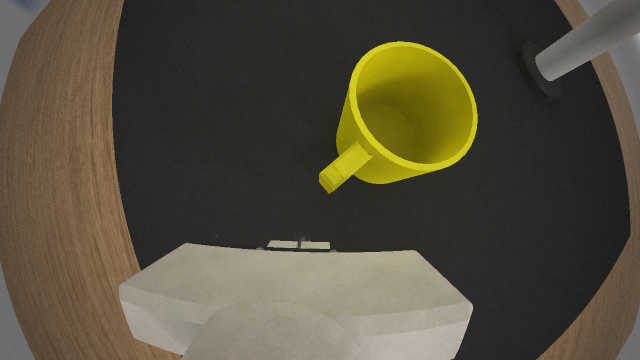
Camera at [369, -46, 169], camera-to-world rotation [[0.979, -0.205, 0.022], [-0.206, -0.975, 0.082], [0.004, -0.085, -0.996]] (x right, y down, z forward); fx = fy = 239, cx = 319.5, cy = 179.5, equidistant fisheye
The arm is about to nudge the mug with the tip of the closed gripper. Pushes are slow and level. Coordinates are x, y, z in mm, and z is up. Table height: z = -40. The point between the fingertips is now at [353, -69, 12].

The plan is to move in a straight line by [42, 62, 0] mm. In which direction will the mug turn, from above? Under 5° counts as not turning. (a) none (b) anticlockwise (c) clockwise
c
